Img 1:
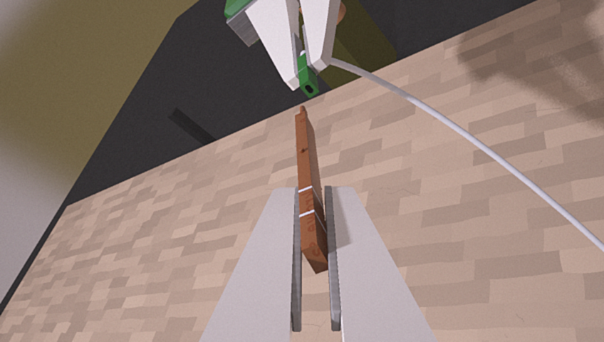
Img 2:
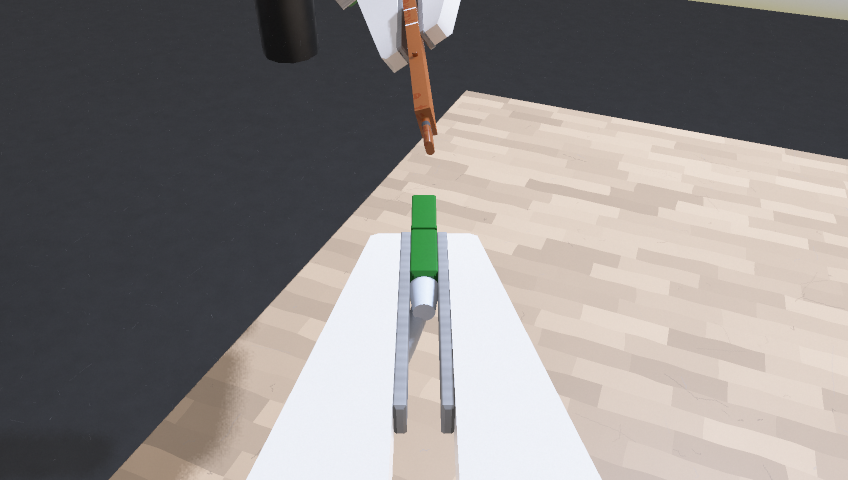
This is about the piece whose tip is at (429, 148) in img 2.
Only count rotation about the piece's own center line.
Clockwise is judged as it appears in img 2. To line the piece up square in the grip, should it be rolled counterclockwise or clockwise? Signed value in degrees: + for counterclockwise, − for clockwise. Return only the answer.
22

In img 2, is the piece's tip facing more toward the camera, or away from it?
toward

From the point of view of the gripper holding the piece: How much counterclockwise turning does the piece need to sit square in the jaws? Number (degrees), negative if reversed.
-22
